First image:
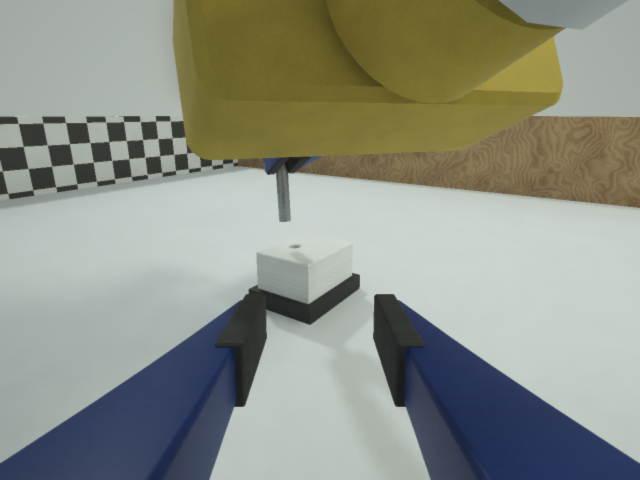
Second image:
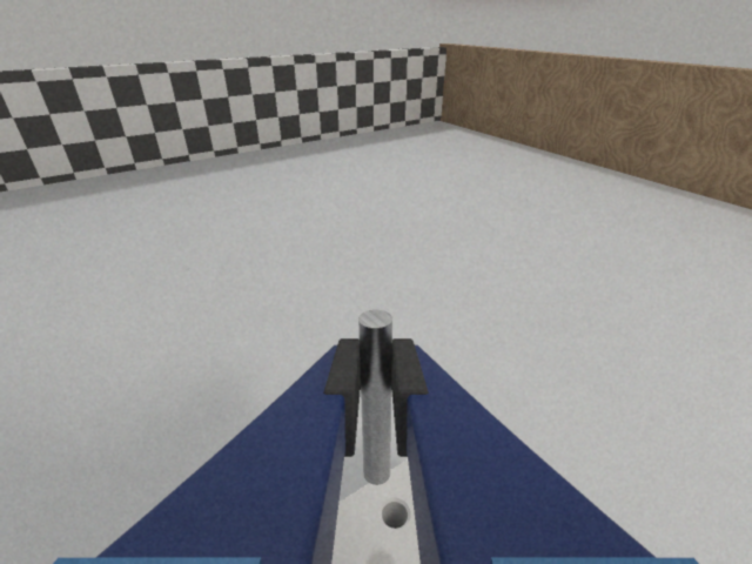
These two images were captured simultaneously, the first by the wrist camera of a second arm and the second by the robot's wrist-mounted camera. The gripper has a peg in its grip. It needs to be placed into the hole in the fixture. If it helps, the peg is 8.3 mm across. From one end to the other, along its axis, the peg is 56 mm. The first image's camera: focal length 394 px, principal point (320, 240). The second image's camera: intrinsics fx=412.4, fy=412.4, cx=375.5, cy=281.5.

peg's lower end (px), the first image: (285, 220)
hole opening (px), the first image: (294, 245)
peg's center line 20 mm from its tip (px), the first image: (283, 192)
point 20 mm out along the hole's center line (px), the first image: (294, 218)
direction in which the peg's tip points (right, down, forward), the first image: [0.05, 0.98, 0.21]
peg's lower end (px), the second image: (377, 472)
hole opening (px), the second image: (394, 513)
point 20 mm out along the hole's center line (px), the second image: (396, 478)
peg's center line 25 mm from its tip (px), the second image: (376, 411)
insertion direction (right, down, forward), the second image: [0.00, 0.83, 0.55]
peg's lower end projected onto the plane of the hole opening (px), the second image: (376, 504)
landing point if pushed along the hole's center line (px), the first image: (285, 245)
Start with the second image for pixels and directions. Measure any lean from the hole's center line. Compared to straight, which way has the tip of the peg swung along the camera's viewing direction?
Toward the camera
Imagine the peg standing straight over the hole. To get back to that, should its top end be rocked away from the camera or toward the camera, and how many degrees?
Toward the camera, 6 degrees.
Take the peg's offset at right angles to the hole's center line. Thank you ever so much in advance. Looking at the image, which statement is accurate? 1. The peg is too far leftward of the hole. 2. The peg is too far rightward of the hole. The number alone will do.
1
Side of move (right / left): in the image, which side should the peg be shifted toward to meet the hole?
Right
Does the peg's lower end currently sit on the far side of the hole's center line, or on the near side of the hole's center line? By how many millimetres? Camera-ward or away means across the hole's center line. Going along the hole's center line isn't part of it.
2 mm to the far side
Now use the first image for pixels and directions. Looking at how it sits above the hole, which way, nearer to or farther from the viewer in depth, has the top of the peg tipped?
Away from the viewer
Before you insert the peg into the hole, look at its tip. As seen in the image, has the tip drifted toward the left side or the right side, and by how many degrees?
The right side, 2 degrees
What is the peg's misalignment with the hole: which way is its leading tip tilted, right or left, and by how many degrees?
Right, 2 degrees
